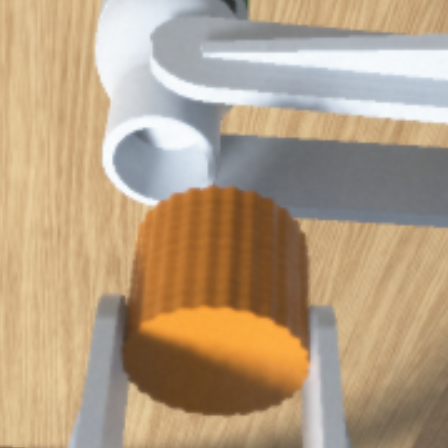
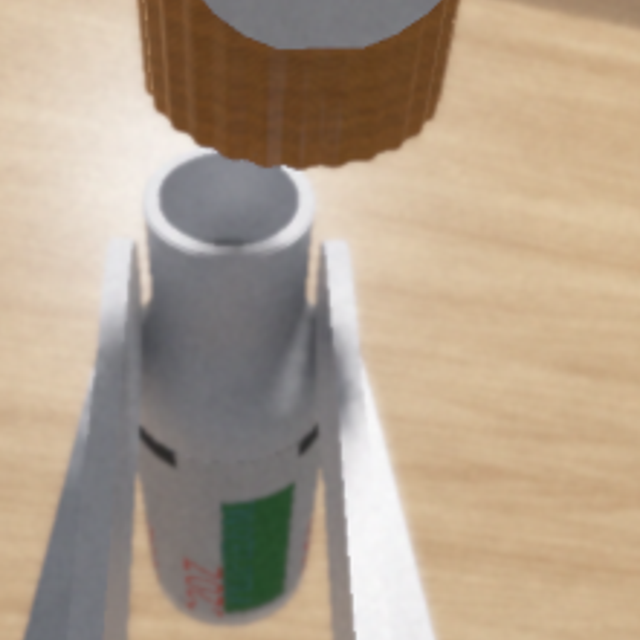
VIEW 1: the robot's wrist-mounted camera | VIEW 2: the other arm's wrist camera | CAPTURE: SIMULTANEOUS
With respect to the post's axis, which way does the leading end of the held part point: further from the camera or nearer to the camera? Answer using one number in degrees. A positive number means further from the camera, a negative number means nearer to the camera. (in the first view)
0
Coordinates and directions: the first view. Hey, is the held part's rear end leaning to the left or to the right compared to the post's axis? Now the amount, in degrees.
1° left
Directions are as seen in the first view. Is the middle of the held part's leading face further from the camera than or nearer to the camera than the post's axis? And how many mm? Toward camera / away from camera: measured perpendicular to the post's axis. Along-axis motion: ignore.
5 mm nearer
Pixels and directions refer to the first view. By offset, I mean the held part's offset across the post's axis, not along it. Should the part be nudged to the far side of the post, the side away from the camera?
Yes
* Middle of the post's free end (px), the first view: (160, 165)
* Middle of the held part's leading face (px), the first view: (223, 250)
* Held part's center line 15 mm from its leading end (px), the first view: (218, 332)
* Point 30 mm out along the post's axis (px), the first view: (145, 308)
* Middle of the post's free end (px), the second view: (229, 196)
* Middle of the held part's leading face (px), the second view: (293, 75)
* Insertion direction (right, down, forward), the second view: [-0.07, 0.62, 0.78]
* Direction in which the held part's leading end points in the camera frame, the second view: [-0.07, 0.63, 0.77]
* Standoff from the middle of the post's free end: 22 mm
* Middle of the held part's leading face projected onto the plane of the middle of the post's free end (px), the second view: (282, 265)
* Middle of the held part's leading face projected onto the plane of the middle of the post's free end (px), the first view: (227, 148)
